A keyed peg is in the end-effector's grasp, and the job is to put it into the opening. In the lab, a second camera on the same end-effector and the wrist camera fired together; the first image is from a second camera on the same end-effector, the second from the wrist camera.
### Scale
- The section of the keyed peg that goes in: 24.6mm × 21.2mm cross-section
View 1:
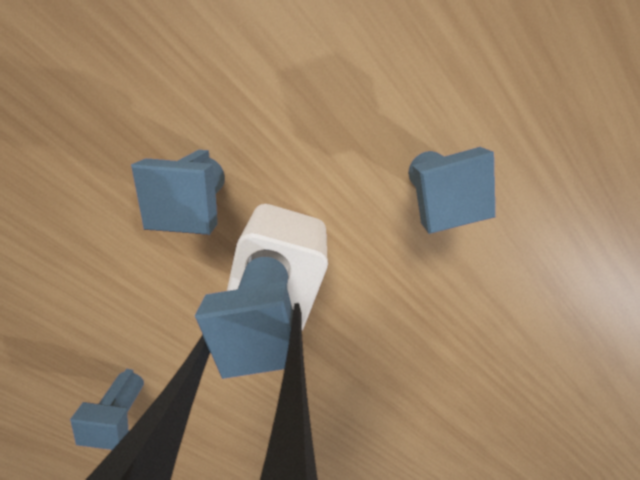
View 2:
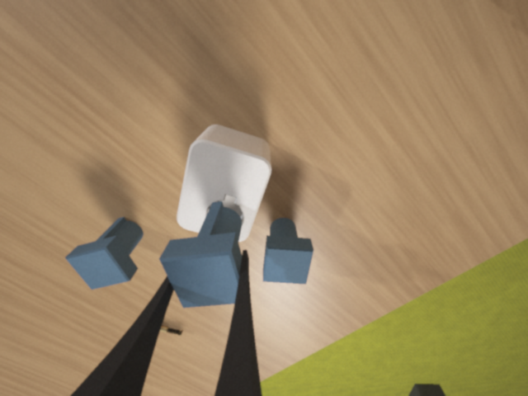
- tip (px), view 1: (266,276)
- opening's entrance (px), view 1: (268,269)
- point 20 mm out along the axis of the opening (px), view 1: (261,294)
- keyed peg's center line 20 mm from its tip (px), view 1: (260,301)
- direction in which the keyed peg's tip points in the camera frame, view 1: [-0.04, -0.42, 0.91]
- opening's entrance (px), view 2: (225,217)
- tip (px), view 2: (223,222)
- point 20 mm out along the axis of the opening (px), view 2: (219,237)
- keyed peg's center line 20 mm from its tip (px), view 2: (216,245)
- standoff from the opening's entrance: 6.1 mm
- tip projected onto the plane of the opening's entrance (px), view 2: (225,217)
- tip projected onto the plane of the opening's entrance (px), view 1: (267,269)
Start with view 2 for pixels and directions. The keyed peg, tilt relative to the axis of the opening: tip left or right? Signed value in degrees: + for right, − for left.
+1.5
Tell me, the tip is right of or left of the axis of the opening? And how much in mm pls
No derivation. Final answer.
0.0 mm
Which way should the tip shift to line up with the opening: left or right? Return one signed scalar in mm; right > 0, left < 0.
0.0
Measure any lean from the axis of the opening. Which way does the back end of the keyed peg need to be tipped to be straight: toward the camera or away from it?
The back end needs to be tipped toward the camera.
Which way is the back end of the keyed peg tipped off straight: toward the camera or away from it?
The back end is tipped away from the camera.
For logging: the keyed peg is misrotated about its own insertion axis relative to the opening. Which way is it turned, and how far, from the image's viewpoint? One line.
counterclockwise 27.3 degrees
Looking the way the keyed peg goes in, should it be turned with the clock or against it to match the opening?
With it
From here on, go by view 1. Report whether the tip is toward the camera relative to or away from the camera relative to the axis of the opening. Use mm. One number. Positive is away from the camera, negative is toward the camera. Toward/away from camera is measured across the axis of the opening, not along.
0.0
